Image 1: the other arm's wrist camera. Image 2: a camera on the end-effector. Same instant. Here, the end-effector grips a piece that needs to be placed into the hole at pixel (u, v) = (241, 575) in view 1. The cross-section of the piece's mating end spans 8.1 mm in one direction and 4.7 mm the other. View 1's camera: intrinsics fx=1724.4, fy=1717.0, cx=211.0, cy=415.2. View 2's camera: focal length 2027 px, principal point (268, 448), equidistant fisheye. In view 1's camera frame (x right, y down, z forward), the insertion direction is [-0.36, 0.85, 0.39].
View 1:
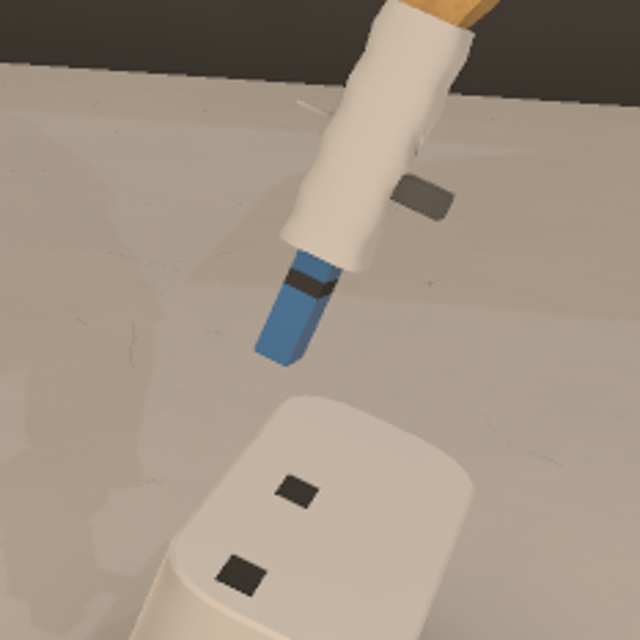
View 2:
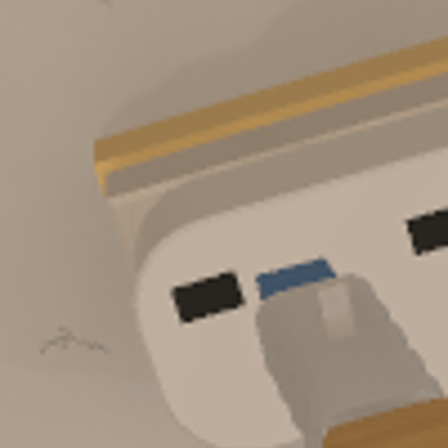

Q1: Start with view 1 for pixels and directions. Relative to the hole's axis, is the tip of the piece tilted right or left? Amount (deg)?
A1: left, 1°
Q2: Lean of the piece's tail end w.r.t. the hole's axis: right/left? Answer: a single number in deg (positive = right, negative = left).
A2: 1
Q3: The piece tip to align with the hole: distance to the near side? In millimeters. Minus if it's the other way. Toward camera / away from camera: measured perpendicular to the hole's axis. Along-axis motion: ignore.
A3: 12.3
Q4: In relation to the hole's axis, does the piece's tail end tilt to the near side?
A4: no
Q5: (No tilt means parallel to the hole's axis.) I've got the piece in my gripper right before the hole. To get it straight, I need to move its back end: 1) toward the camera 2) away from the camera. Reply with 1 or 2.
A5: 1
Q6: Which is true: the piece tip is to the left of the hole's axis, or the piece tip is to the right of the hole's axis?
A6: left
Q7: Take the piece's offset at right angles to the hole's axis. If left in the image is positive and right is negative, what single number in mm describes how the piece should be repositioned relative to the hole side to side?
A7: -6.9 mm
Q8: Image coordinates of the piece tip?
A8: (277, 355)
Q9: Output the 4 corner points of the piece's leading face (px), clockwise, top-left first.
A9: (253, 351), (270, 343), (300, 359), (285, 367)
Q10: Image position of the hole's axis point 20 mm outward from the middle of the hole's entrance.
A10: (302, 439)
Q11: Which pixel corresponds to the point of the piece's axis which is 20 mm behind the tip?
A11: (343, 210)
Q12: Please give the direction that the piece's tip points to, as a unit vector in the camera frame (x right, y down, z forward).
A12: [-0.39, 0.88, 0.27]
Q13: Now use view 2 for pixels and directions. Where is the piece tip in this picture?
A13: (293, 284)
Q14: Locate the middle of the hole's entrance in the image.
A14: (207, 297)
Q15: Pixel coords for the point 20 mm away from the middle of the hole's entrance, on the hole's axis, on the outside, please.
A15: (213, 361)
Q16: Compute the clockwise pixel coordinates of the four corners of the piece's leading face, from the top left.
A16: (256, 275), (322, 257), (330, 293), (264, 311)
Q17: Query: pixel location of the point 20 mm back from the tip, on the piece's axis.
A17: (331, 348)
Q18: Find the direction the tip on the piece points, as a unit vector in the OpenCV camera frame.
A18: [-0.18, -0.41, 0.90]
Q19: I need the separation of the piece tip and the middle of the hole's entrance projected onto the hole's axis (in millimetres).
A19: 24.1 mm
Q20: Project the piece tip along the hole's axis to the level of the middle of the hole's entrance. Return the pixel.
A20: (279, 213)
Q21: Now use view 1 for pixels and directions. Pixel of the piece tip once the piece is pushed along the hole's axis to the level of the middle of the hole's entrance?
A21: (209, 513)
